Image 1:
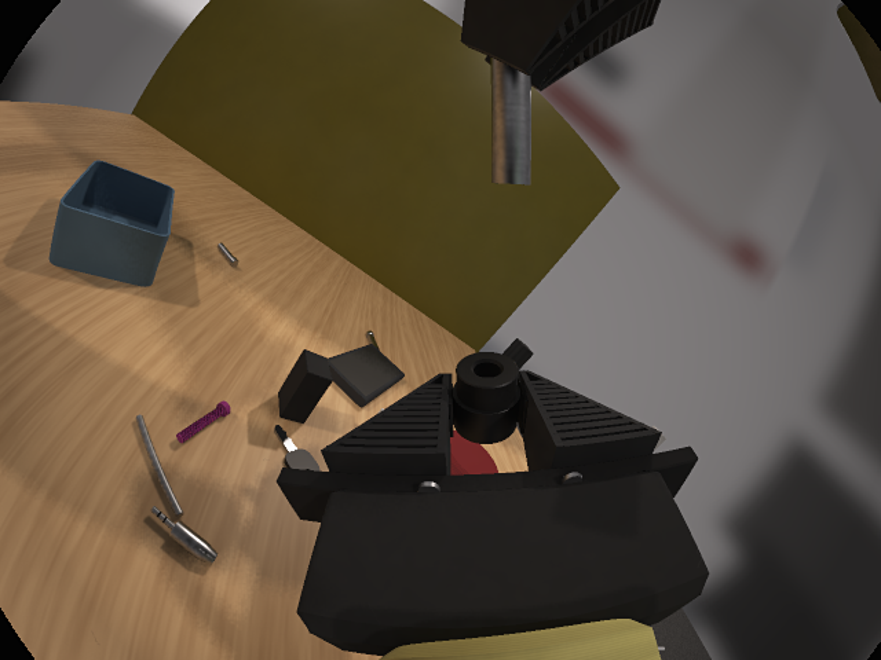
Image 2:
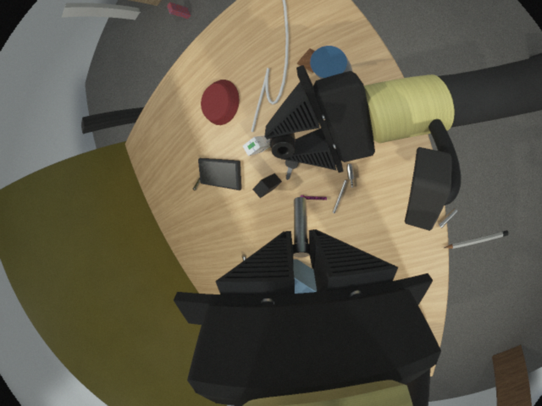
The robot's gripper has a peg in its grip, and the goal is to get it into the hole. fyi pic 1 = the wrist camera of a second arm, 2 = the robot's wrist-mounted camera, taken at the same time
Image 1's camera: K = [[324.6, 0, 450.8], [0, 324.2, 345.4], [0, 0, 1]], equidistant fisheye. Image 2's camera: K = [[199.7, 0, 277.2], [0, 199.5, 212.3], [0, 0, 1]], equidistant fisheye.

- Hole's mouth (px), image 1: (487, 367)
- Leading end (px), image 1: (510, 183)
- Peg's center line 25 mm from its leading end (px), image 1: (511, 79)
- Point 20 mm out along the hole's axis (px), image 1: (488, 311)
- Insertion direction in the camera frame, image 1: [0.04, 0.86, 0.52]
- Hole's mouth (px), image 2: (283, 151)
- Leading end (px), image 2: (300, 200)
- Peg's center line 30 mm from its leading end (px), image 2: (300, 242)
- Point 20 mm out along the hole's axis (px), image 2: (283, 167)
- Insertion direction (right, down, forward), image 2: [-0.02, -0.87, 0.49]
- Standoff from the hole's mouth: 57.2 mm
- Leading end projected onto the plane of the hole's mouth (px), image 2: (294, 143)
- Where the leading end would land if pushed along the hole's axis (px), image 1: (502, 390)
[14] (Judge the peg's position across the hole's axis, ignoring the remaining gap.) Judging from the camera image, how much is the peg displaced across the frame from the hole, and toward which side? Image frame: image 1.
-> 5.1 mm toward the right
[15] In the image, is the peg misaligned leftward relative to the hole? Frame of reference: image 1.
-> No
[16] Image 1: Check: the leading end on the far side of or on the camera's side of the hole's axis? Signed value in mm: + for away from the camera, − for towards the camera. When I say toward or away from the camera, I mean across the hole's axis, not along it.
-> -11.5
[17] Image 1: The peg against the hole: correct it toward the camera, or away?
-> away
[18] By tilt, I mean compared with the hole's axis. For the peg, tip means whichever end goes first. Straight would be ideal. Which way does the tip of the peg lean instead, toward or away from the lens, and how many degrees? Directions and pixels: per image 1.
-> Toward the lens, 2.7°
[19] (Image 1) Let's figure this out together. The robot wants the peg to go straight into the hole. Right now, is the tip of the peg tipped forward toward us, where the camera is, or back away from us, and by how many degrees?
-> Forward toward us, 2.7 degrees.
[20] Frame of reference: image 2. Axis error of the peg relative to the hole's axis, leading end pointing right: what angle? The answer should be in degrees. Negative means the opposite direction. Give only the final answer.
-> 2.9
